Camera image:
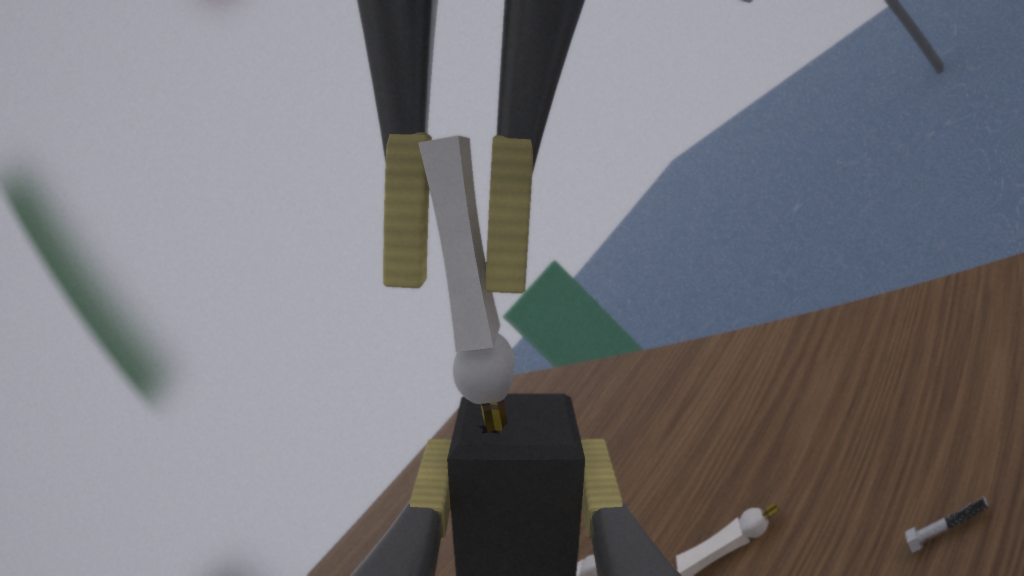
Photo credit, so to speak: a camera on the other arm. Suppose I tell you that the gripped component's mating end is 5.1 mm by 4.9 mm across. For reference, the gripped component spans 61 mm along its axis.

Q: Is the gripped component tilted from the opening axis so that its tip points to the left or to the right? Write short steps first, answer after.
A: Tip at [495, 427]
50 mm back along its center line: [454, 195]
If it were straight, that would be at [493, 192]
The difference has a component of 39.0 px to the left
At about 5.16 px/mm, that's 39.0 / 5.16 = 7.6 mm
Its rear end leans asin(7.6 / 50) = 9° that way, so its tip points to the right
=> right
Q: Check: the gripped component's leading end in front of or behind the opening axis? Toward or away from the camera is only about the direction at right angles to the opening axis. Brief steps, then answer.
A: Tip at [495, 427], opening at [490, 428]
Gap along the axis ≈ 4.9 mm
Pushed straight in, it lands at [496, 446]
Its miss has a component of 17.9 px toward the viewer
Scale that way ≈ 2.1 px/mm
Offset = 17.9 / 2.1 = 8.5 mm
=> in front
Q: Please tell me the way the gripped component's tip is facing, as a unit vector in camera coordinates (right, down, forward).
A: [0.15, 0.97, 0.21]
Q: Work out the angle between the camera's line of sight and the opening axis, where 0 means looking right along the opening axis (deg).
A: 62°
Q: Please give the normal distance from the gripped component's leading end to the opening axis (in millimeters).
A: 8.6 mm
